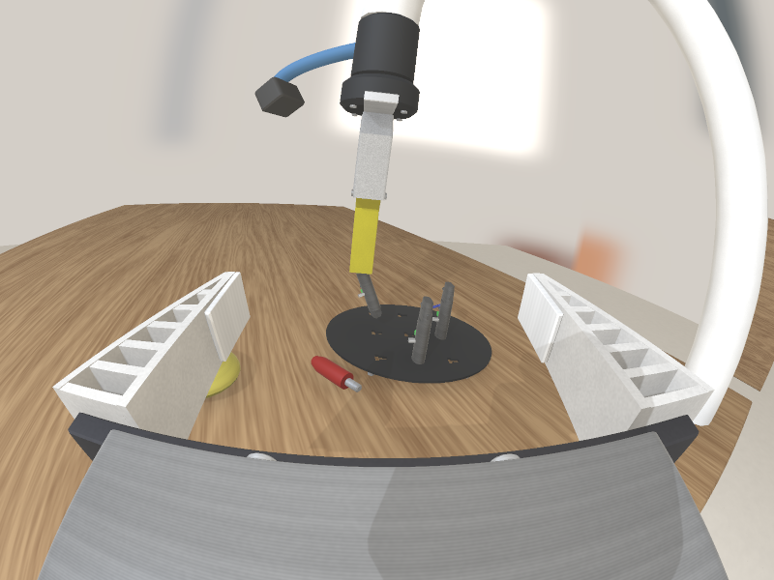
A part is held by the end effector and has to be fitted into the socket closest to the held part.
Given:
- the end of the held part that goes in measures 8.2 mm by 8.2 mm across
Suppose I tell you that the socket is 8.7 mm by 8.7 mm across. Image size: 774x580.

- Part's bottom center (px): [377, 317]
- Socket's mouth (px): [376, 332]
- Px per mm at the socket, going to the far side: 0.5
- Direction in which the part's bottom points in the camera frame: [0.32, 0.93, 0.18]
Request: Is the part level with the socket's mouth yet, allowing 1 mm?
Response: No
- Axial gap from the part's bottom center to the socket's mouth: 11.6 mm
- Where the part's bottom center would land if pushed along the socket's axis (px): [376, 329]
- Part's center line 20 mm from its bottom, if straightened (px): [380, 294]
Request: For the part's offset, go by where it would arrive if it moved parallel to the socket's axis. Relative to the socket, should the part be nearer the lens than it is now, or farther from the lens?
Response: Nearer
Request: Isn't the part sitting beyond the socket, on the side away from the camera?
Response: Yes
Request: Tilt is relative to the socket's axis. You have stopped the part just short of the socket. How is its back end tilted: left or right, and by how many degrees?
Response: Left, 25°
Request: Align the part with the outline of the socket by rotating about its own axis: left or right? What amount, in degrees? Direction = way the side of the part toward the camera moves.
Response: Hard to tell from this view: somewhere between 53 deg left and 5 deg left. A closer look or another angle would help.
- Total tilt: 26 deg
